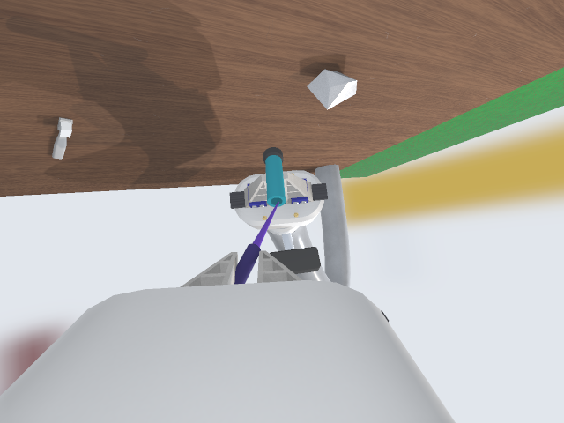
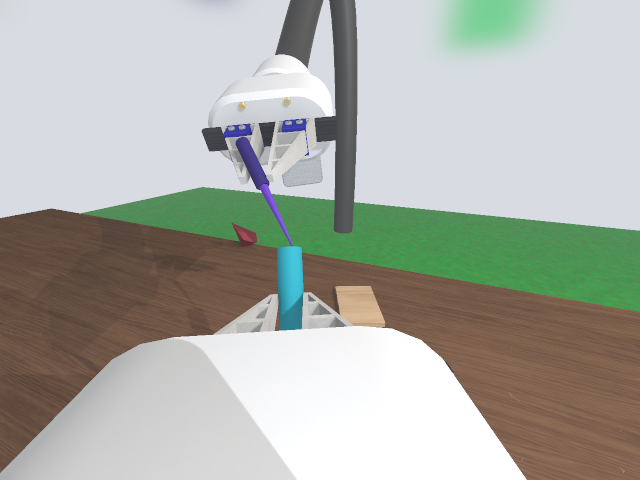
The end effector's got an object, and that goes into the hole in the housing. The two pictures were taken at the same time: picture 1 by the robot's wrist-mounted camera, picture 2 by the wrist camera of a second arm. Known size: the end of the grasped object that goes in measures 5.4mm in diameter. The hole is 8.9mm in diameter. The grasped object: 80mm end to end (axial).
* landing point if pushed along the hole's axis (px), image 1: (278, 200)
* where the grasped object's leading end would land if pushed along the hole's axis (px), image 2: (292, 248)
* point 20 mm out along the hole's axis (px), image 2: (288, 214)
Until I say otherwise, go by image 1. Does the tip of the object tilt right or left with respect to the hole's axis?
right
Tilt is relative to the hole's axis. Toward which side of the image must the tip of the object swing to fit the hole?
Left
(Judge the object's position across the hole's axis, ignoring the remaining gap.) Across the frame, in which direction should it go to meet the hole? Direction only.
left
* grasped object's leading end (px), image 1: (278, 201)
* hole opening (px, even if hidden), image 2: (289, 248)
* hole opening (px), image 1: (276, 201)
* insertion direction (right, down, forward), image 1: [-0.07, -0.80, 0.59]
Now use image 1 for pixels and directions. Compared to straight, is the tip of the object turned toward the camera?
No
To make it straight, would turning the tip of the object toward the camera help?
Yes
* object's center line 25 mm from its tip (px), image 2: (274, 209)
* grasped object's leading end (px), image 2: (292, 245)
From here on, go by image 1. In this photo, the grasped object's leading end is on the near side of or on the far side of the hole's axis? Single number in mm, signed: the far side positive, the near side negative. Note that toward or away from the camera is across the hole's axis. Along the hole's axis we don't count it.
-1.5
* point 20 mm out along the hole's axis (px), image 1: (278, 224)
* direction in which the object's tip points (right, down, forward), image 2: [0.44, 0.85, -0.29]
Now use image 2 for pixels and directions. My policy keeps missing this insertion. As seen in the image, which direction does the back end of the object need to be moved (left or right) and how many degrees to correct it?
Right, 22.3 degrees
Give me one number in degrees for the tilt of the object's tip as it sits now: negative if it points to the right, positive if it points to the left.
-22.3°
